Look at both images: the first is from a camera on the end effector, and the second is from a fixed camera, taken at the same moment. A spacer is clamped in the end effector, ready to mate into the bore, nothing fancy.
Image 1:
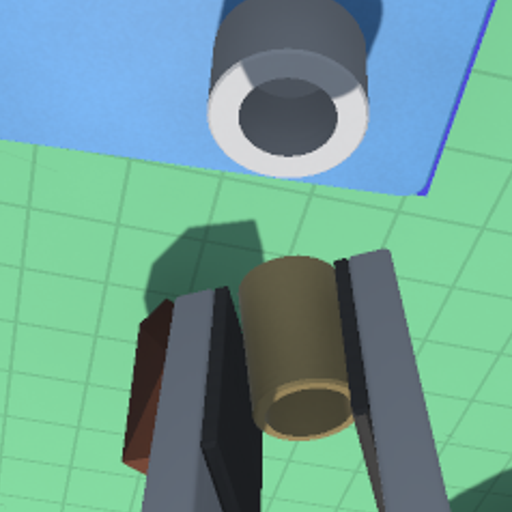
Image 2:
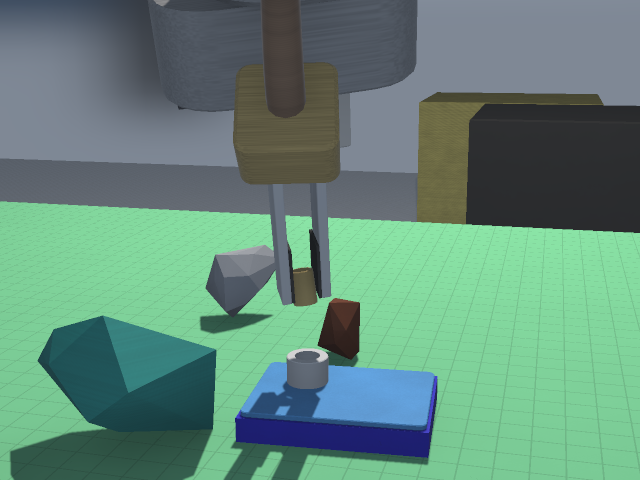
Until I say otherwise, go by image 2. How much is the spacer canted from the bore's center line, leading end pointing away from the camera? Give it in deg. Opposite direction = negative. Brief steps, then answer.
Leading end at (305, 303)
10 mm back along its center line: (302, 284)
If it were straight, that would be at (305, 284)
The difference has a component of 0.5 px away from the camera
At about 0.57 px/mm, that's 0.5 / 0.57 = 0.9 mm
Its rear end leans asin(0.9 / 10) = 5° that way, so its leading end points towards the camera
Final answer: -5

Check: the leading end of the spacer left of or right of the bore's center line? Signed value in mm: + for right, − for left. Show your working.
Leading end at (305, 303), bore at (307, 355)
Gap along the axis ≈ 26.8 mm
Pushed straight in, it lands at (306, 352)
Its miss has a component of 1.0 px left
Scale that way ≈ 1.94 px/mm
Offset = 1.0 / 1.94 = 0.5 mm
Final answer: -0.5

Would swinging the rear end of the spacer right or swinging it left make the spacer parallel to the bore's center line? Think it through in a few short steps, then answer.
Leading end at (305, 303)
10 mm back along its center line: (302, 284)
If it were straight, that would be at (305, 284)
The difference has a component of 2.7 px left
At about 1.97 px/mm, that's 2.7 / 1.97 = 1.4 mm
Its rear end leans asin(1.4 / 10) = 8° that way, so its leading end points right
Final answer: Right

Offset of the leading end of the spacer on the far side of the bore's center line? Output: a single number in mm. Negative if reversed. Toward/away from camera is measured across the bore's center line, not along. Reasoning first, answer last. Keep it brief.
Image 2: leading end at (305, 303), bore at (307, 355)
Image 1: leading end at (289, 289), bore at (288, 118)
Let g be the gap along the axis, d the offset away from image 2's camera, and s the offset to the right in image 2
s ≈ -0.5 mm
In image 2 it looks 26.5 mm out along the axis: 0.93 g + 0.36 d = 26.5
In image 1 it looks 20.0 mm out along the axis: 0.62 g + 0.78 d + 0.04 s = 20.0
Solving: g = 26.8 mm, d = 4.4 mm
Final answer: 4.4

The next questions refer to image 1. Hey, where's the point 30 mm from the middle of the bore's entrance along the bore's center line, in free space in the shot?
(283, 284)

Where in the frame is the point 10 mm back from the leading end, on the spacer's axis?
(300, 357)

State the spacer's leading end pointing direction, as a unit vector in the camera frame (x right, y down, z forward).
[-0.11, -0.78, 0.61]

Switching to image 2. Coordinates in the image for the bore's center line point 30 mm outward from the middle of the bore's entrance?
(306, 299)

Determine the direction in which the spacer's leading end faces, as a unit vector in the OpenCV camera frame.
[0.14, 0.98, 0.16]

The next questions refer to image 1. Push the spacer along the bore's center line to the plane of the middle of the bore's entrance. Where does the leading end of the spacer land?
(292, 143)

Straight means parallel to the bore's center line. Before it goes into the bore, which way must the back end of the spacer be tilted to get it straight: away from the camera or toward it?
The back end must be tilted 4° toward the camera.

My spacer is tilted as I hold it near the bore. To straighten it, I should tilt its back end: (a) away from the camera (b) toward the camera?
b

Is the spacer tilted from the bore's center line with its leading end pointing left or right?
Left

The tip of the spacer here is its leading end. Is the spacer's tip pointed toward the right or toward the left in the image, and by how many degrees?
Toward the left, 8°
